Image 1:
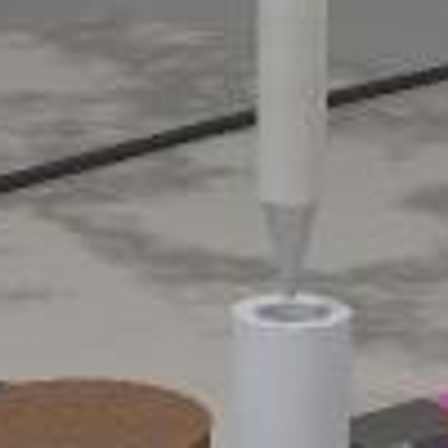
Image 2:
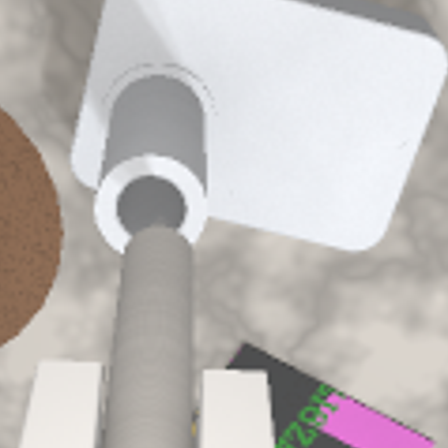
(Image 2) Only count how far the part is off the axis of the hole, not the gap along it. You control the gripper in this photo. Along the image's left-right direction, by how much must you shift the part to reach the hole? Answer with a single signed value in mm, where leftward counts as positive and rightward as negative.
+1.7 mm
